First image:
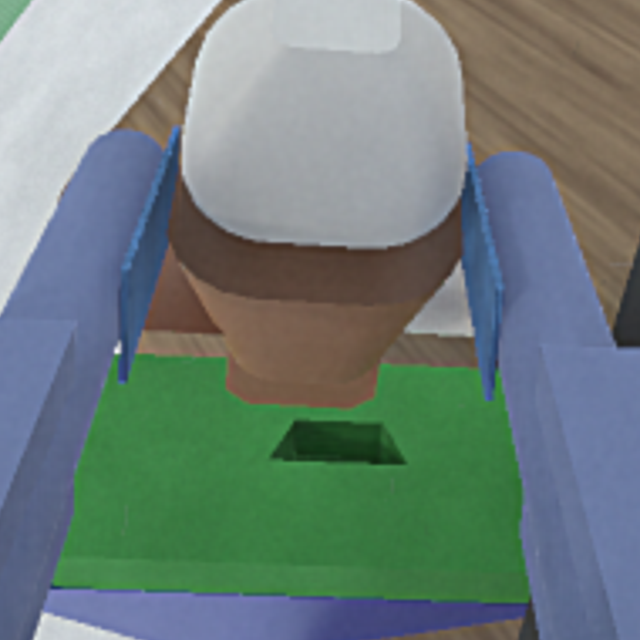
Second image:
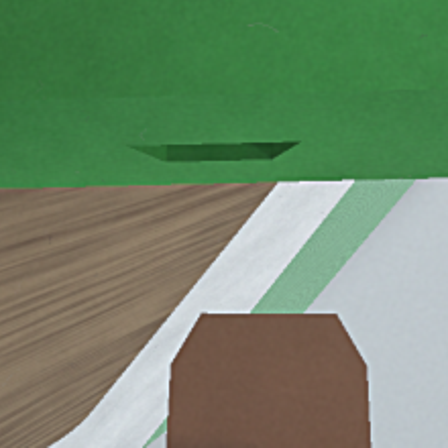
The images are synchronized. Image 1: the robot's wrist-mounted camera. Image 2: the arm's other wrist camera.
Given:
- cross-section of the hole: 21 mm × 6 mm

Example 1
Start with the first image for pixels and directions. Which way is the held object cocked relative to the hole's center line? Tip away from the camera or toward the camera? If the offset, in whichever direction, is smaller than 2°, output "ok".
toward

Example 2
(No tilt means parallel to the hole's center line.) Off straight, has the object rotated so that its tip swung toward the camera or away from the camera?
Toward the camera

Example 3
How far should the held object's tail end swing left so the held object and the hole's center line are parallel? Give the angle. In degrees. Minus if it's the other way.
1
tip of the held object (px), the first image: (299, 392)
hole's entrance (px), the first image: (338, 441)
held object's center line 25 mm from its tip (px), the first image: (310, 288)
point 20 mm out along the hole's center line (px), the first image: (345, 390)
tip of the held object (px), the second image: (269, 313)
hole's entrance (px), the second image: (216, 152)
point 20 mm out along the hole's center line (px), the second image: (211, 335)
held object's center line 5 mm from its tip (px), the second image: (269, 366)
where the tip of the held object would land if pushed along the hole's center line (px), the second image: (267, 151)
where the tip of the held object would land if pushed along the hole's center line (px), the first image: (297, 438)
